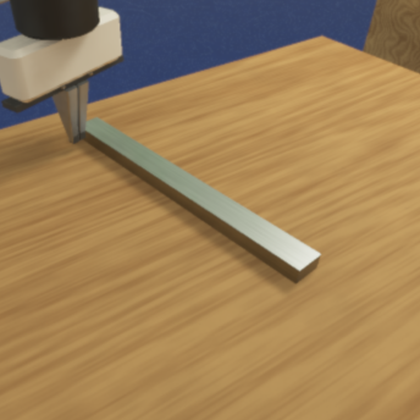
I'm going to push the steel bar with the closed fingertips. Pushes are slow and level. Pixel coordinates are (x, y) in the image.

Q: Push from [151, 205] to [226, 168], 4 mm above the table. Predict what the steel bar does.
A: It slides, and turns counterclockwise by about 25° (seen from above).
